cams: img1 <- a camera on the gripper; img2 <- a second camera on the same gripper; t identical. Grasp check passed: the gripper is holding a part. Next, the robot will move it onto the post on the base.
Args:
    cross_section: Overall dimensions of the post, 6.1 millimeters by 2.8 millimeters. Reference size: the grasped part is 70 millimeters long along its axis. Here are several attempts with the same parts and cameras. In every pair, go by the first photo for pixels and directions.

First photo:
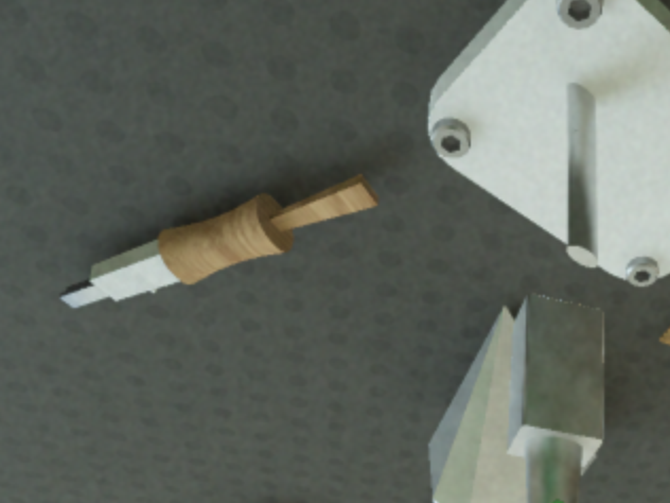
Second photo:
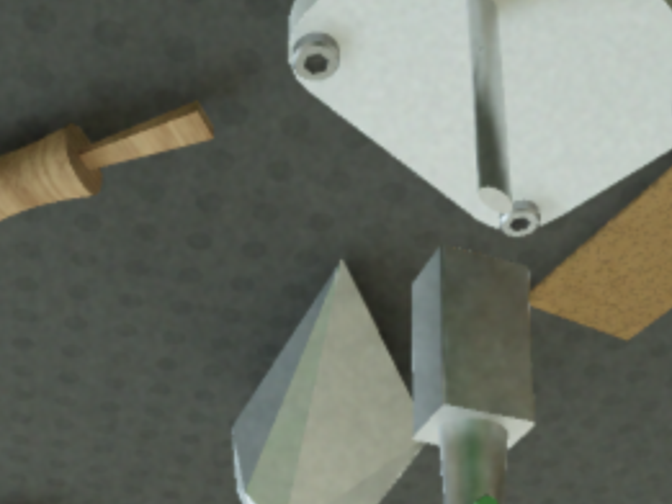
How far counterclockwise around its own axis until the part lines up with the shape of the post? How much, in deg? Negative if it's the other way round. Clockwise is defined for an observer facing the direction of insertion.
-24.4
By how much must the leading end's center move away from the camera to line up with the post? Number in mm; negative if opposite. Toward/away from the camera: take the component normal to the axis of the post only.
-0.5
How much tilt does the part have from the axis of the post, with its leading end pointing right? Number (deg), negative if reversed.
1.4
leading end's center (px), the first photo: [558, 318]

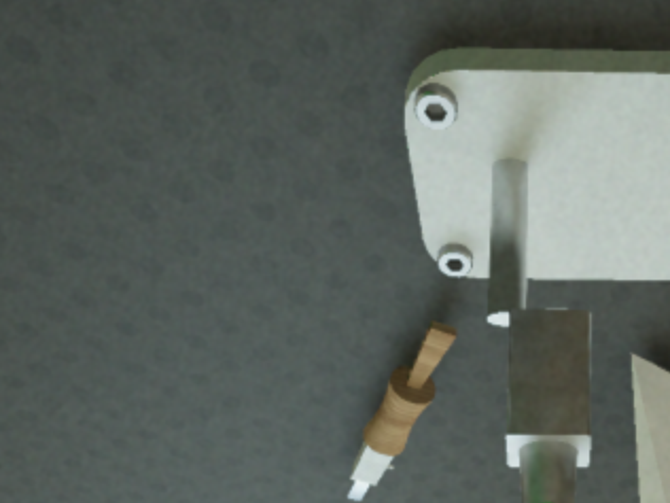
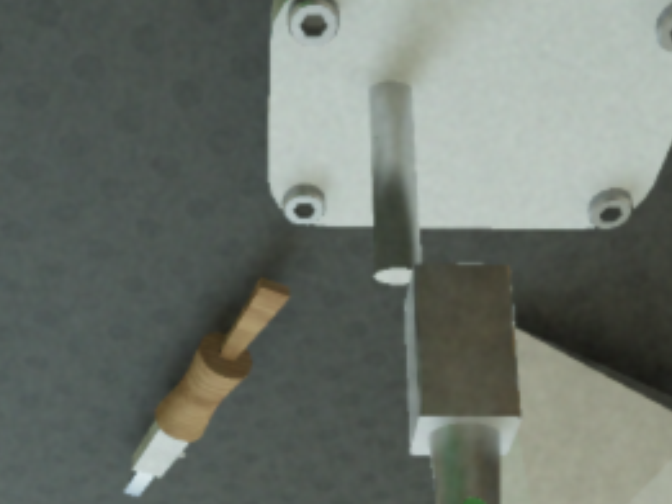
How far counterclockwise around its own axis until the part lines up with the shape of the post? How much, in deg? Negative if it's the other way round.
0.1
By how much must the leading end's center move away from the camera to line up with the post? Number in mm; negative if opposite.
3.3
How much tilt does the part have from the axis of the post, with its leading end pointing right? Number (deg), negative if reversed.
0.0
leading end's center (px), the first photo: [549, 327]

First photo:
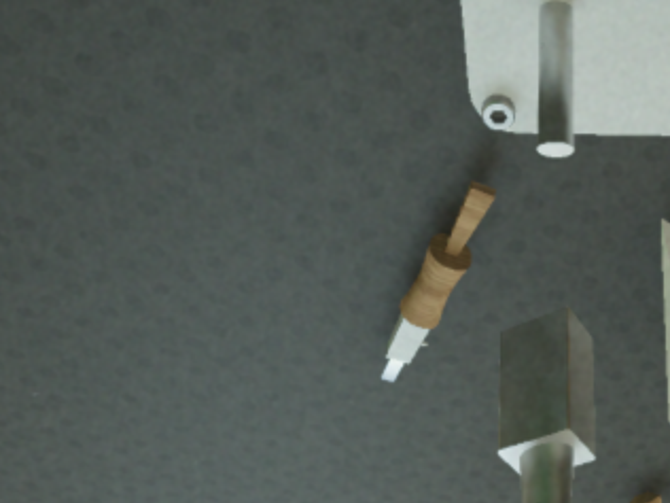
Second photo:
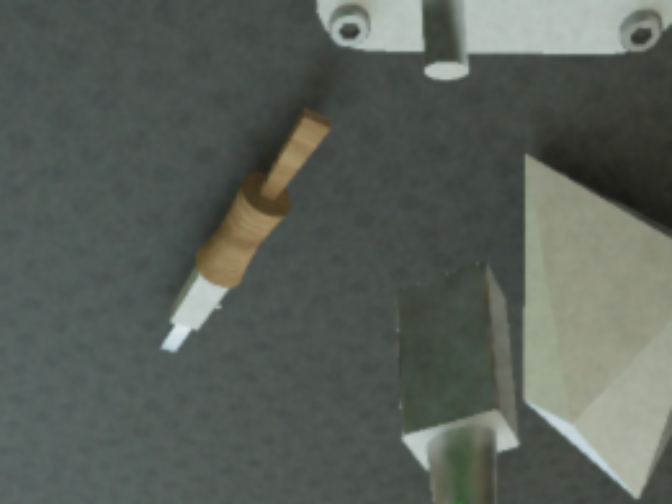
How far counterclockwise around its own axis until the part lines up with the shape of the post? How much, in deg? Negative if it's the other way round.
-29.1
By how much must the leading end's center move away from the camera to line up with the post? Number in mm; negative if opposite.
0.9
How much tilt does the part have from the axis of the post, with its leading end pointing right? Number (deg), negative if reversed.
-0.3
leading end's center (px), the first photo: [546, 335]

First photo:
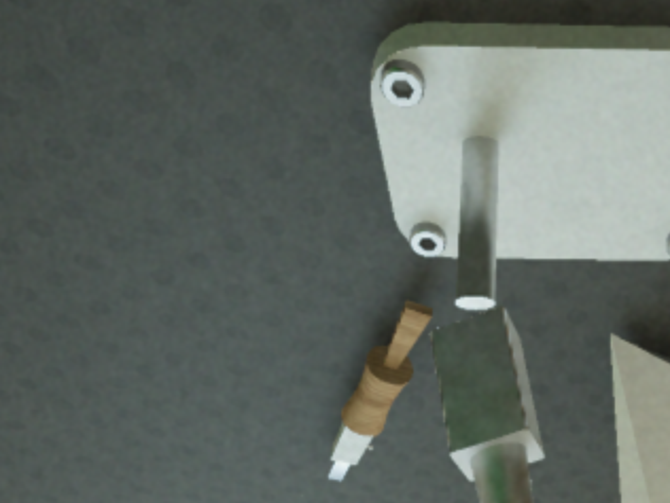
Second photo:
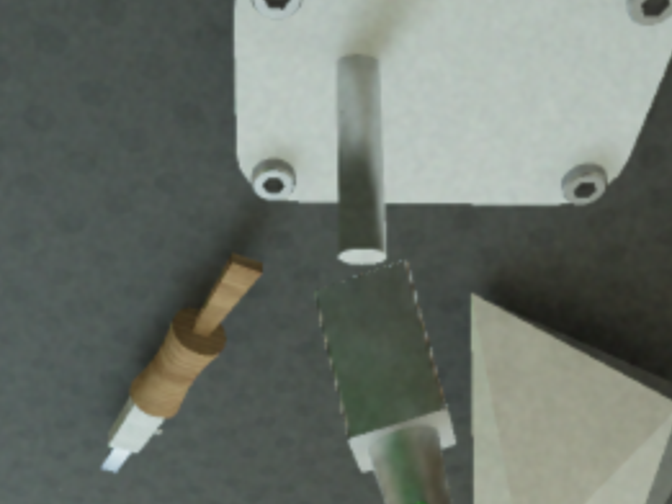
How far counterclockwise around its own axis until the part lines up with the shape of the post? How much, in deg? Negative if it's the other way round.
-16.3
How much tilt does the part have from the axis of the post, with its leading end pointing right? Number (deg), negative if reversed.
-10.5
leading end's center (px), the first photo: [475, 334]
